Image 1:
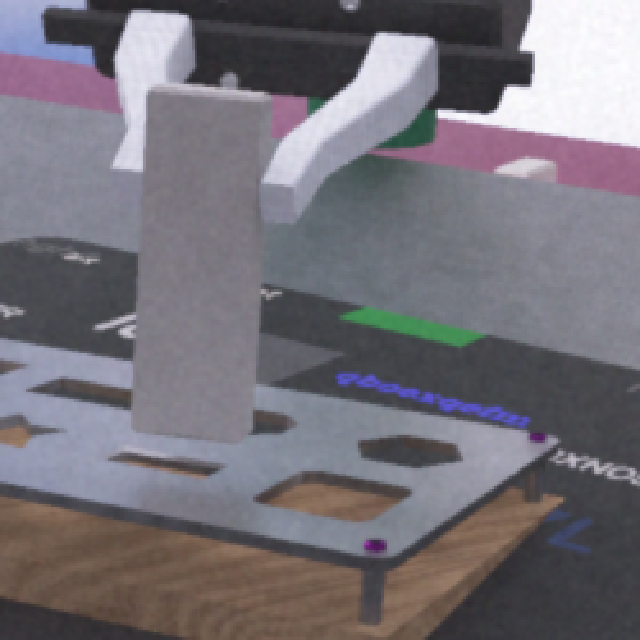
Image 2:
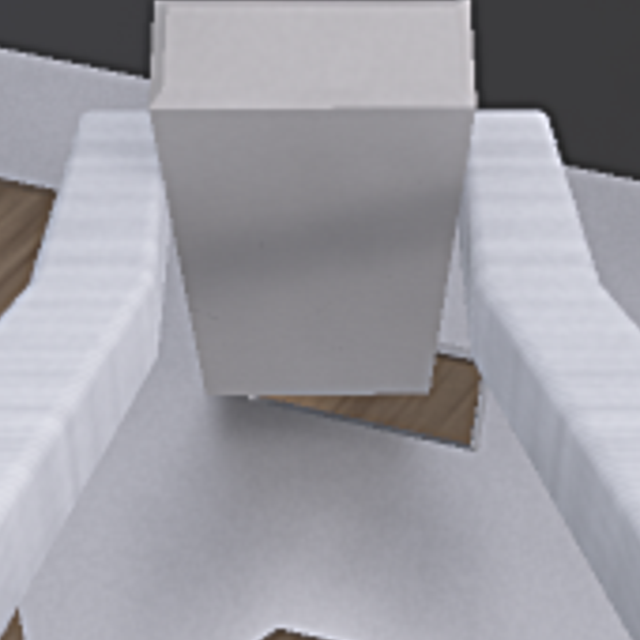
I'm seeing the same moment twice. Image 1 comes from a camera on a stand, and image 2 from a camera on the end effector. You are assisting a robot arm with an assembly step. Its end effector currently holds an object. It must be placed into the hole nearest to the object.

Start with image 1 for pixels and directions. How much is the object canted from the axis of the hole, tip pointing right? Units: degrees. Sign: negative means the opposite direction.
0
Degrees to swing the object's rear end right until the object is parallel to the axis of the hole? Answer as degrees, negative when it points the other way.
0
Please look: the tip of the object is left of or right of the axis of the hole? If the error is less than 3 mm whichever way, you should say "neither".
right
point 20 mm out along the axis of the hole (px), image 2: (377, 325)
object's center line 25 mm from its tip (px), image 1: (197, 331)
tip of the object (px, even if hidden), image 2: (317, 355)
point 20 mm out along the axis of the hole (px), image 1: (166, 380)
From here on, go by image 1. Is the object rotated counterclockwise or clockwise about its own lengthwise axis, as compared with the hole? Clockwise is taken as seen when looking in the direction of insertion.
counterclockwise
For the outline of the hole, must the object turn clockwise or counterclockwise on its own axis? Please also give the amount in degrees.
clockwise, 13 deg
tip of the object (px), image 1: (191, 434)
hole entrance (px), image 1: (162, 461)
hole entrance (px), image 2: (372, 376)
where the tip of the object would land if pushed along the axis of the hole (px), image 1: (190, 465)
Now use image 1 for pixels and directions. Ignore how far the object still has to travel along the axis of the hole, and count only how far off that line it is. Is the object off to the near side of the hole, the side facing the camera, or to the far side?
near
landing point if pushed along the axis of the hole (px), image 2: (316, 374)
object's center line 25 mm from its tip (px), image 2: (316, 284)
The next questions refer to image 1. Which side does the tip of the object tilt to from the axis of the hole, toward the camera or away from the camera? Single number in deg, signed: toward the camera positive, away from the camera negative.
0
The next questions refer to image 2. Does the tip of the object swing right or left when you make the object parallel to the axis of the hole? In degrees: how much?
left, 1 deg
